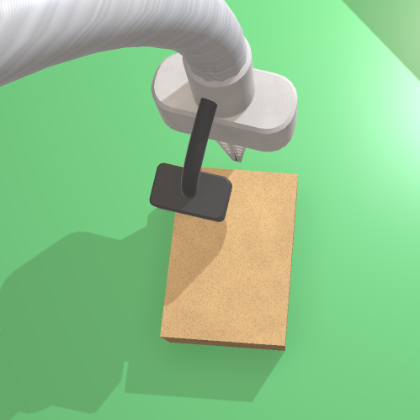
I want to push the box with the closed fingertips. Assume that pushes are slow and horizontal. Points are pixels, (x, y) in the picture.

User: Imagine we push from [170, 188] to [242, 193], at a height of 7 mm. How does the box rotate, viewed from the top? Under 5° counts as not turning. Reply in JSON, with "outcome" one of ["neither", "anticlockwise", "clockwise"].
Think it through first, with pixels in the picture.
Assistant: In the picture, it goes mostly right.
The center of mass is at [233, 258]. Projected to the push's height, it's at [234, 263].
The push's line passes above the center of mass.
Pushing right, above the center of mass, turns it clockwise.
Answer: {"outcome": "clockwise"}
